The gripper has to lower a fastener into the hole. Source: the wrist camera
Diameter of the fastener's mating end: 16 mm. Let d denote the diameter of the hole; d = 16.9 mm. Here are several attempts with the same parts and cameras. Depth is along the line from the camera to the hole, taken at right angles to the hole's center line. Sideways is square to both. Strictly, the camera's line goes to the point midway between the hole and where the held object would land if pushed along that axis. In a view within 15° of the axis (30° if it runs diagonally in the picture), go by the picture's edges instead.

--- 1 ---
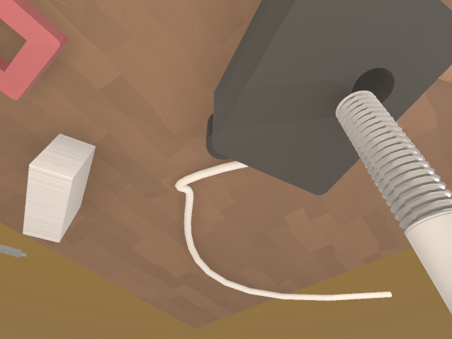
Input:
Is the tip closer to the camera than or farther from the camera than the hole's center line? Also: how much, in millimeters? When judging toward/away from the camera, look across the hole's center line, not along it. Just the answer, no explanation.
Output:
closer, 4.3 mm

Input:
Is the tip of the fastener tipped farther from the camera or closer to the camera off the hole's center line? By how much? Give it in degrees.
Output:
closer, 13°

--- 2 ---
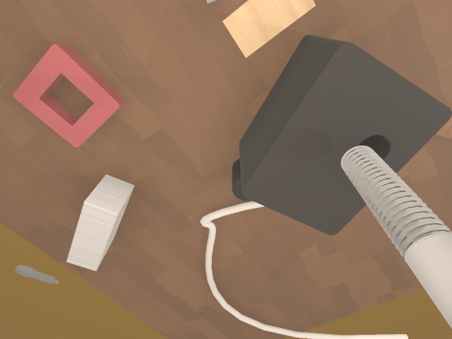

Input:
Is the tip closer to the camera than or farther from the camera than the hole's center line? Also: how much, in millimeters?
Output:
closer, 10.6 mm

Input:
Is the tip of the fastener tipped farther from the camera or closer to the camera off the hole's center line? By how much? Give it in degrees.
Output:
closer, 4°
